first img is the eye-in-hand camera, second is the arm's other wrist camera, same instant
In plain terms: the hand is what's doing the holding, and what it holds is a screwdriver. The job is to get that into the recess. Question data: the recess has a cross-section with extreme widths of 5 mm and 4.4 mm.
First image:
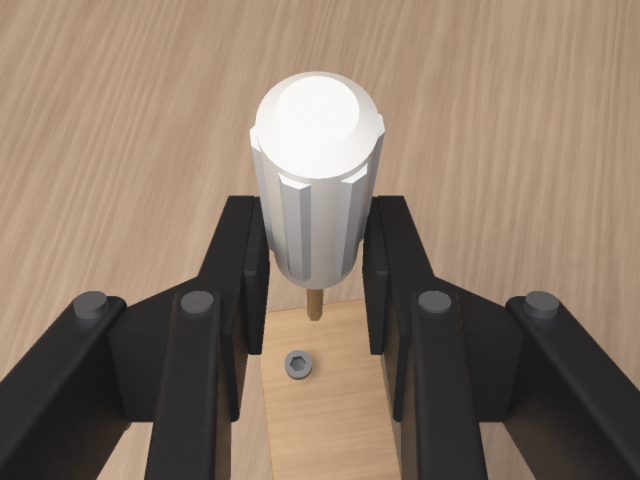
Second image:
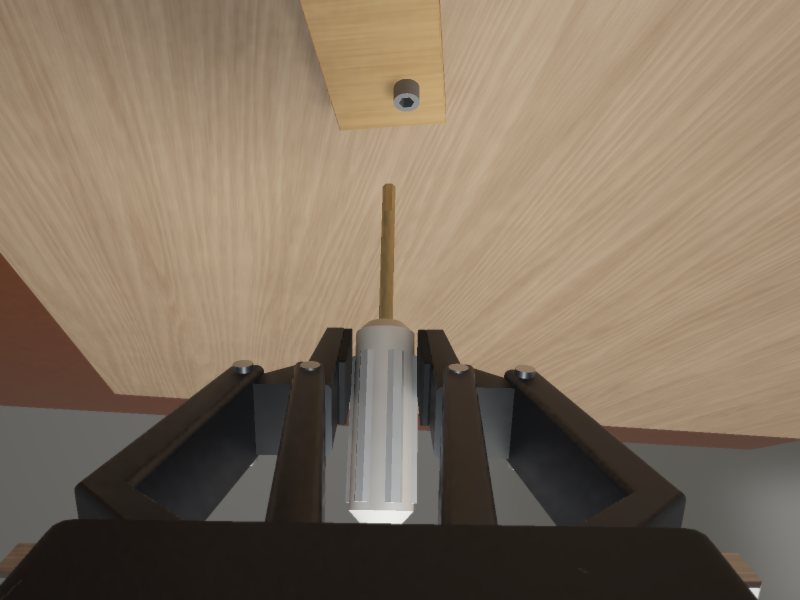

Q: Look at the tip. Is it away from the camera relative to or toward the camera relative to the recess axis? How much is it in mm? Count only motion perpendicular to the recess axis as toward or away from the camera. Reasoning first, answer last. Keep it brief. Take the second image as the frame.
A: Tip at (389, 185), recess at (406, 102)
Gap along the axis ≈ 25.9 mm
Pushed straight in, it lands at (390, 121)
Its miss has a component of 19.2 px away from the camera
Scale that way ≈ 2.06 px/mm
Offset = 19.2 / 2.06 = 9.3 mm
=> 9.3 mm away

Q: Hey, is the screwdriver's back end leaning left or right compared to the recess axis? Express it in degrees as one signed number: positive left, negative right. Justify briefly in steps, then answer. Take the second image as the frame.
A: Tip at (389, 185)
50 mm back along its center line: (385, 333)
If it were straight, that would be at (386, 331)
The difference has a component of 1.1 px left
At about 3.42 px/mm, that's 1.1 / 3.42 = 0.3 mm
Its back end leans asin(0.3 / 50) = 0° that way
=> 0

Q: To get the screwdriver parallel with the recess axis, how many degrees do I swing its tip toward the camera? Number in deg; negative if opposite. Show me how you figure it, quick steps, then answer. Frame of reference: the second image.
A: Tip at (389, 185)
50 mm back along its center line: (385, 333)
If it were straight, that would be at (386, 331)
The difference has a component of 2.7 px away from the camera
At about 1.17 px/mm, that's 2.7 / 1.17 = 2.3 mm
Its back end leans asin(2.3 / 50) = 3° that way, so its tip points toward the camera
=> -3

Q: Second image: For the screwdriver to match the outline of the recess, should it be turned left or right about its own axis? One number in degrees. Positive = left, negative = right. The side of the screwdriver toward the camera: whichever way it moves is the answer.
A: 8

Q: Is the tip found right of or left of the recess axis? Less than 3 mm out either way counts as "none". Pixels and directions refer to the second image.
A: left

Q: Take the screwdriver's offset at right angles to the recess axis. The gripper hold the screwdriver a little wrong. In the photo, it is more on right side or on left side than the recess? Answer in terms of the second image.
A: Left side

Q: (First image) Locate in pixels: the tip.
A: (314, 315)

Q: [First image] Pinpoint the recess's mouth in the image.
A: (298, 363)

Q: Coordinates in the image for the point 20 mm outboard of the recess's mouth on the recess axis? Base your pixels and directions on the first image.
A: (296, 352)

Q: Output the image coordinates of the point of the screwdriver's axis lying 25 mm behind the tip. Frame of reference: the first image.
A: (315, 287)

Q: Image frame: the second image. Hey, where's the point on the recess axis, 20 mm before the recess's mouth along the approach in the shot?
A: (406, 153)

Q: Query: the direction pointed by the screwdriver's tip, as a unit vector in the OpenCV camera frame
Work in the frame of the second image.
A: [0.02, -0.94, 0.35]

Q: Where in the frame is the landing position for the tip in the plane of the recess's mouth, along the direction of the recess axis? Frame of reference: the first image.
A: (314, 333)
